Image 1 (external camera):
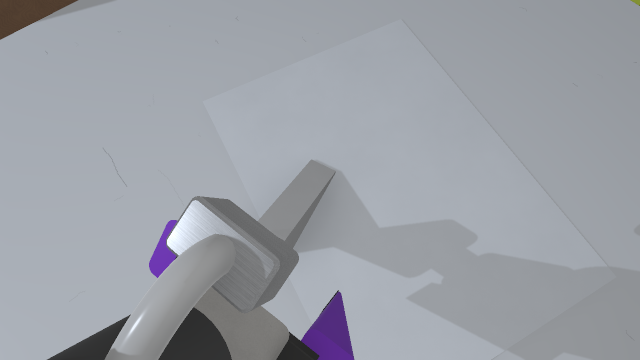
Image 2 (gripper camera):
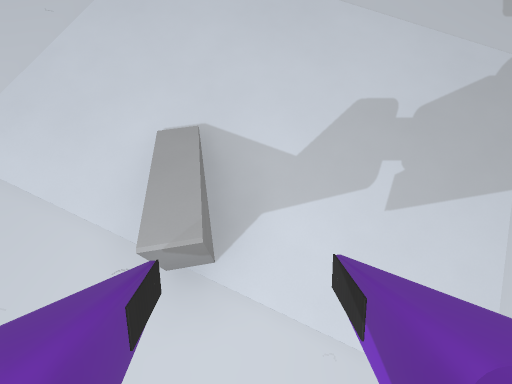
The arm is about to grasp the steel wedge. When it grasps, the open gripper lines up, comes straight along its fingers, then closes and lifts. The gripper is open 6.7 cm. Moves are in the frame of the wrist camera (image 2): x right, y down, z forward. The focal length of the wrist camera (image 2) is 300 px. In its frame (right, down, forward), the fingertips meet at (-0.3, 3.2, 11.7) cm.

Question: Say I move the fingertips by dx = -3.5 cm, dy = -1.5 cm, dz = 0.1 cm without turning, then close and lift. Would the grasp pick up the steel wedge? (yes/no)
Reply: yes

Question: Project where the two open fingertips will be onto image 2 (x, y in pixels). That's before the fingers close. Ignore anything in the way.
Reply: (71, 237) and (243, 232)

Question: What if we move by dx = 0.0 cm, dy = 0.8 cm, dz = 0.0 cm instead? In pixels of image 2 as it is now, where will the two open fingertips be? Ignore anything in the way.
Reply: (160, 296) and (332, 290)

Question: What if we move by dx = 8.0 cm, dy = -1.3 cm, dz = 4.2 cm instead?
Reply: (337, 228) and (461, 225)

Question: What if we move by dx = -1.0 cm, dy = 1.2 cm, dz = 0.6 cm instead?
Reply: (140, 301) and (304, 296)

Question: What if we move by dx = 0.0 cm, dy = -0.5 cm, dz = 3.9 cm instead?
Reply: (183, 244) and (312, 240)

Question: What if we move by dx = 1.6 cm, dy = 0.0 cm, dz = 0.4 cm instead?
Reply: (203, 273) and (369, 268)
